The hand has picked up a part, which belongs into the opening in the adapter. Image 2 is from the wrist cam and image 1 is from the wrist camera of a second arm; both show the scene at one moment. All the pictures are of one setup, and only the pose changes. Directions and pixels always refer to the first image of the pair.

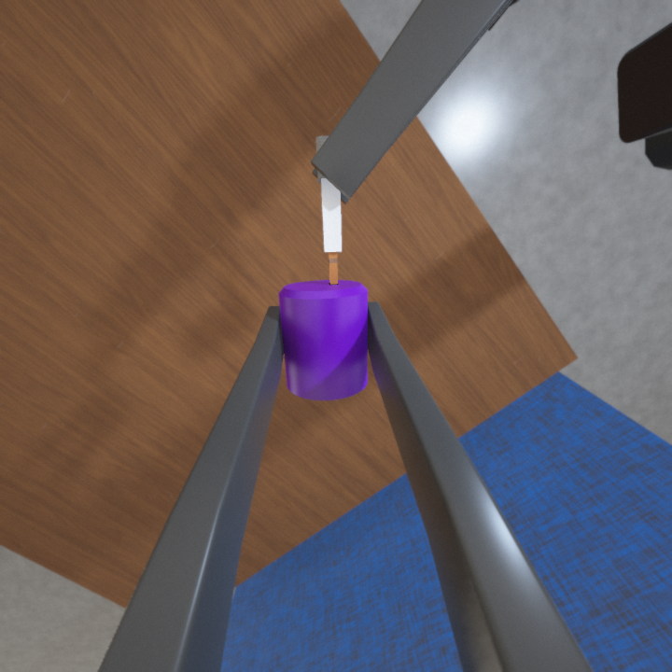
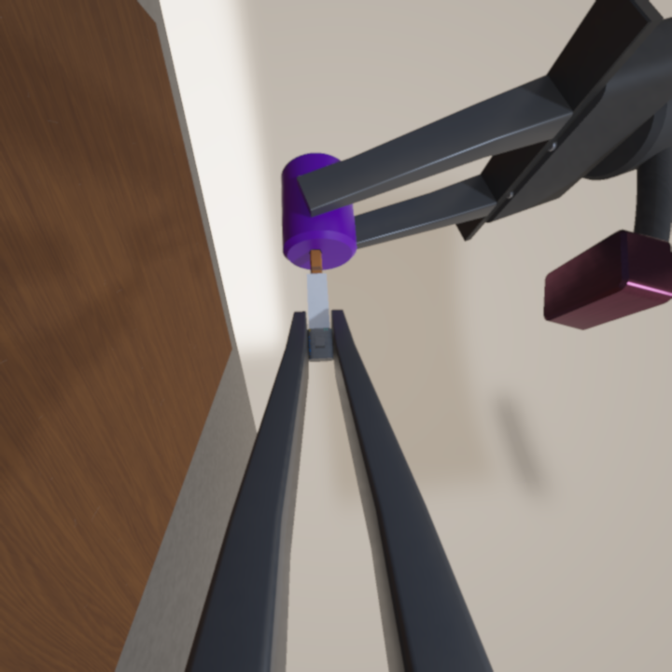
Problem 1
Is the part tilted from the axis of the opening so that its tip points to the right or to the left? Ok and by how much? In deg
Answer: 0 degrees

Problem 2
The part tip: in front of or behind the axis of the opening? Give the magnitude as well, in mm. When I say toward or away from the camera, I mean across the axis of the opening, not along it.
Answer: 0 mm

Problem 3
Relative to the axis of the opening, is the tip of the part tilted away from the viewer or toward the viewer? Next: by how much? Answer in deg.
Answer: 0 degrees

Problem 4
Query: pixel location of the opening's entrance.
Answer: (333, 283)

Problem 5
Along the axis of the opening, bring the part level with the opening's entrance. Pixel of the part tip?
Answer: (333, 283)

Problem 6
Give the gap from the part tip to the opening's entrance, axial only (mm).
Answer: 0

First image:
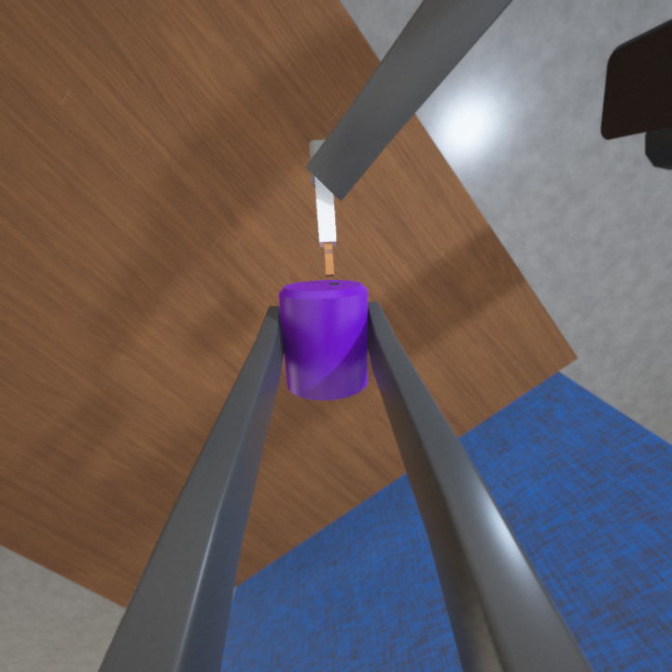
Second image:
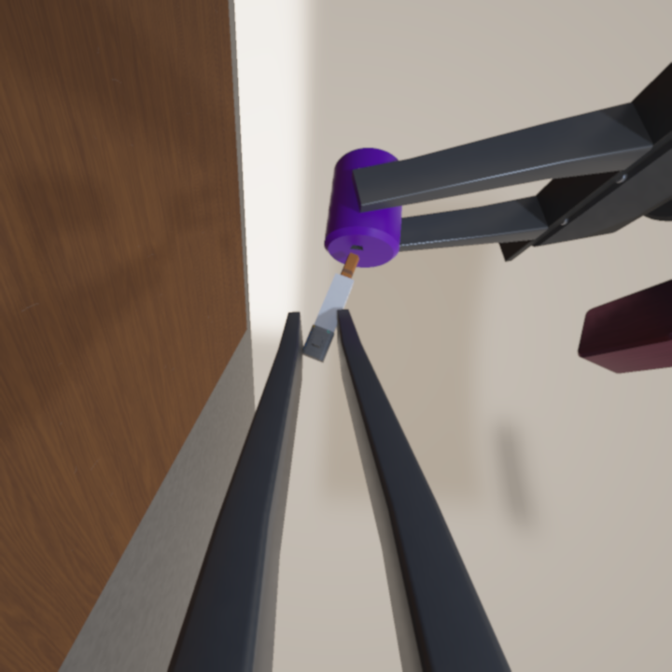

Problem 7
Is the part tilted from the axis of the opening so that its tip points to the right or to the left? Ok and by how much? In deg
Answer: 2 degrees right

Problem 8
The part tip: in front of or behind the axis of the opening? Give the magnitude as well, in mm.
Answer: 1 mm behind

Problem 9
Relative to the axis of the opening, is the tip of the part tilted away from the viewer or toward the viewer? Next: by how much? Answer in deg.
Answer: 15 degrees toward

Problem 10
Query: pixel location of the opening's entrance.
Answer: (333, 283)

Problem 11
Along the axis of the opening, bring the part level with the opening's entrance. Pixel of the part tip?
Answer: (330, 283)

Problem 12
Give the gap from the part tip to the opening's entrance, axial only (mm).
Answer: 3

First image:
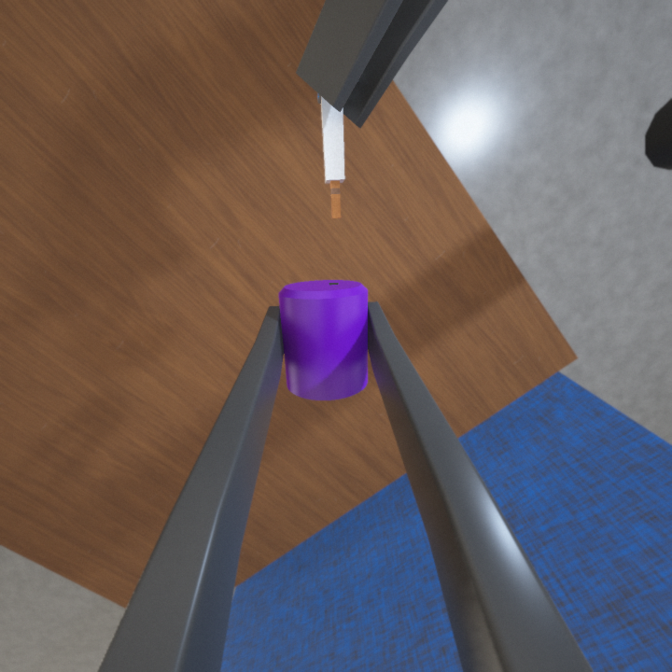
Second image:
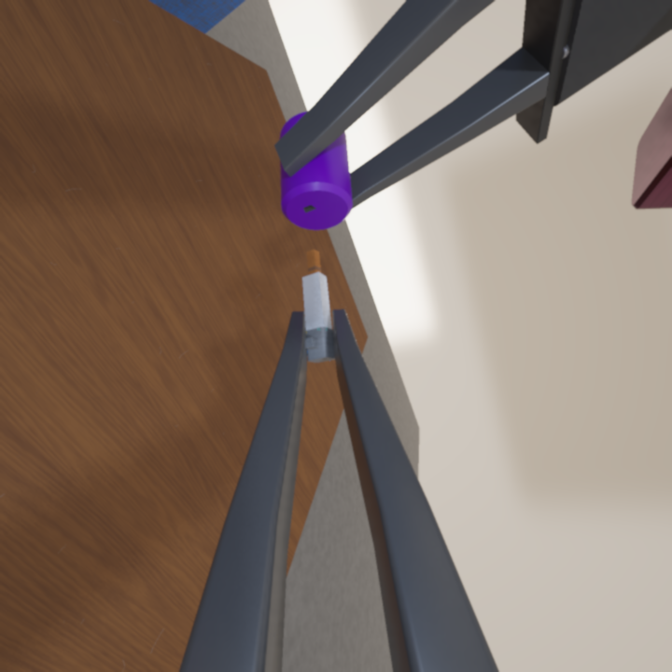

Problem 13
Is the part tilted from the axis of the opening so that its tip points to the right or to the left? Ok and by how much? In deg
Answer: 1 degree right

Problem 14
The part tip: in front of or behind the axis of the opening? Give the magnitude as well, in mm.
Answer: 2 mm in front

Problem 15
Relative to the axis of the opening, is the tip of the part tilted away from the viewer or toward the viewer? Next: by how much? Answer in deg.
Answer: 2 degrees away

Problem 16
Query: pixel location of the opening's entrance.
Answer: (333, 283)

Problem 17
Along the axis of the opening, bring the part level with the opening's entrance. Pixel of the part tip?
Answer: (338, 284)

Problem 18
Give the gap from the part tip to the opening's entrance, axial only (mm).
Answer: 25

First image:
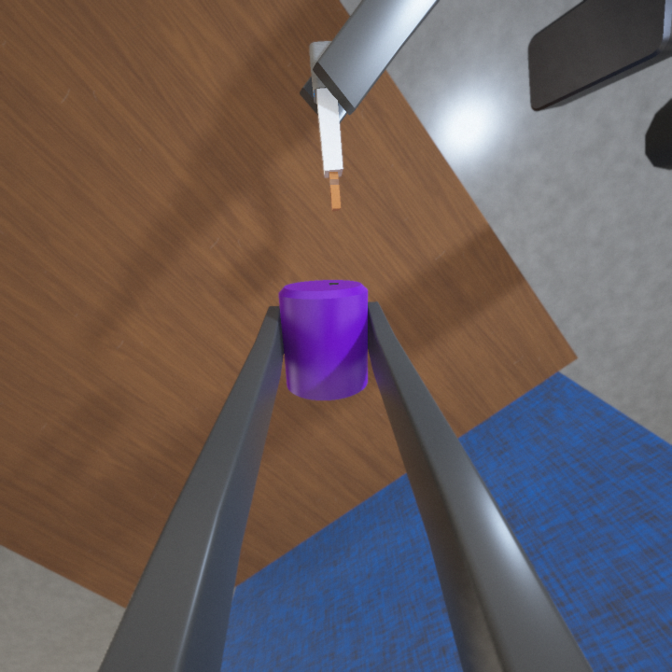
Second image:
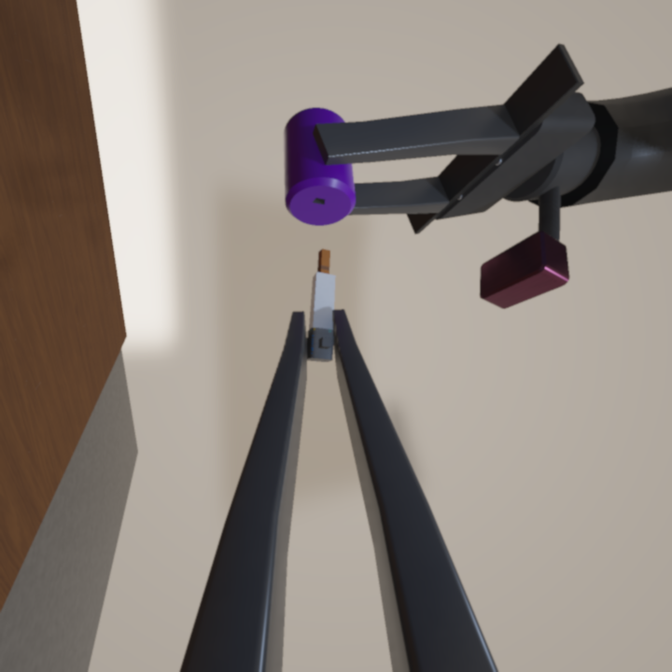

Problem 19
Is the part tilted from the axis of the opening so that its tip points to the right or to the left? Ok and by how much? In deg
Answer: 3 degrees right

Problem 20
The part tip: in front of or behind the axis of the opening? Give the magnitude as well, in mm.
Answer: 1 mm in front

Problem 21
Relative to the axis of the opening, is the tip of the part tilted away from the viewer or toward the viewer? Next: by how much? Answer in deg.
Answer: 5 degrees toward

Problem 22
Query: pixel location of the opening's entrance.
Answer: (333, 283)

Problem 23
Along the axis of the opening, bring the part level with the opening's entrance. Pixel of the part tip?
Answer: (338, 283)

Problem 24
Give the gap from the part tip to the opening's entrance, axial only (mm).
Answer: 28

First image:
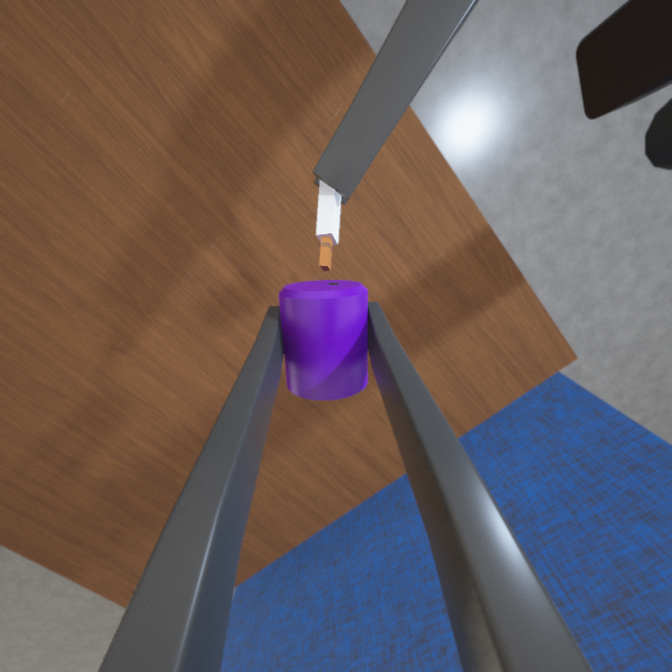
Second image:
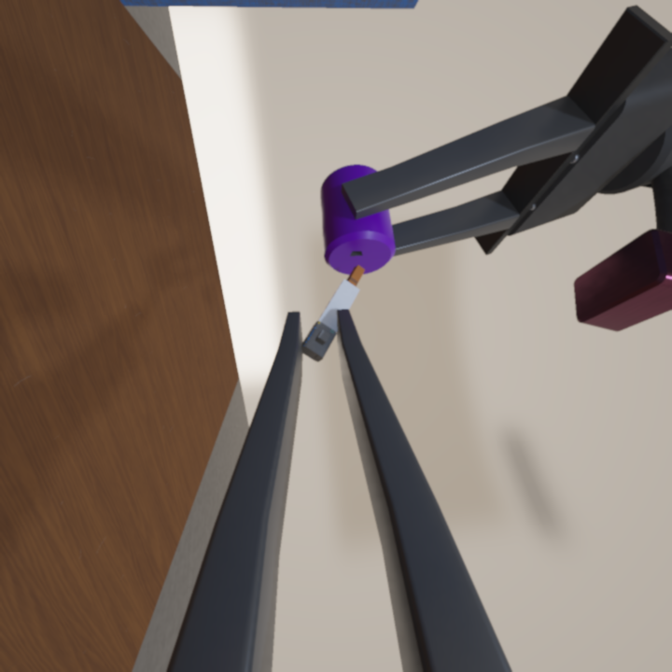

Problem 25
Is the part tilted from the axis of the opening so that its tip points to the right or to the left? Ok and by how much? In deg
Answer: 6 degrees left

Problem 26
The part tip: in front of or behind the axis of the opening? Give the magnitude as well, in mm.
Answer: 2 mm in front

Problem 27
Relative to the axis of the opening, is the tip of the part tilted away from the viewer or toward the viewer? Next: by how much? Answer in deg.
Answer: 31 degrees toward

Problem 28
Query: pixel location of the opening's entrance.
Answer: (333, 283)

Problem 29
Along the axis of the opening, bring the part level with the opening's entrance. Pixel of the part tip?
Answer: (326, 284)

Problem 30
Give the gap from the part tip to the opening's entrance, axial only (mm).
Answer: 7
